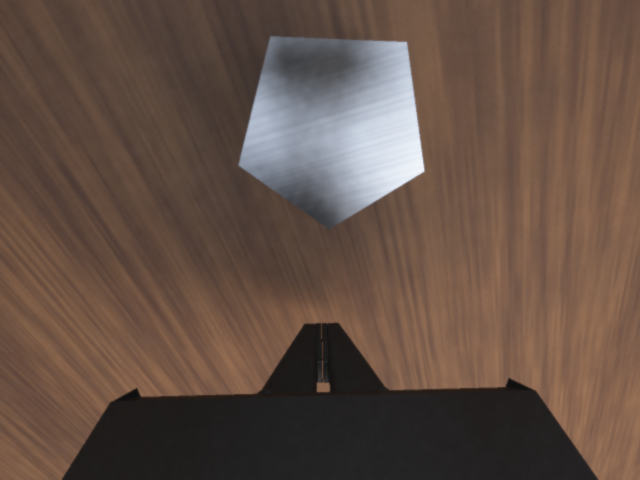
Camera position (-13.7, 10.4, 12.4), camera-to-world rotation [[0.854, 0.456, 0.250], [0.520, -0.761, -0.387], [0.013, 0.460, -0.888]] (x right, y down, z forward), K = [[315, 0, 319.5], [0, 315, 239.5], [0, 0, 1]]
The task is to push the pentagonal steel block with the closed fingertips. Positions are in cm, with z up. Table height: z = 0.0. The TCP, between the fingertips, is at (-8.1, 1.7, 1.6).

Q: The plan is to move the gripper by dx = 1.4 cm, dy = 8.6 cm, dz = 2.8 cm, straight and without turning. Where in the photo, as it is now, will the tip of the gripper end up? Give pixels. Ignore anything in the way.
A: (524, 226)

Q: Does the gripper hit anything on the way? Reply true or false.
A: false

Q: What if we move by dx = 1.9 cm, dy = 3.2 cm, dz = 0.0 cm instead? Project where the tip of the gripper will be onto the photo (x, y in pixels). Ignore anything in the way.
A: (398, 301)

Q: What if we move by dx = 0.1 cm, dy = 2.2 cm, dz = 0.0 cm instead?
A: (350, 301)

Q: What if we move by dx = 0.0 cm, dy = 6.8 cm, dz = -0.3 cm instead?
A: (414, 212)

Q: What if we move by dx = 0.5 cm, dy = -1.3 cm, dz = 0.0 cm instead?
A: (316, 355)
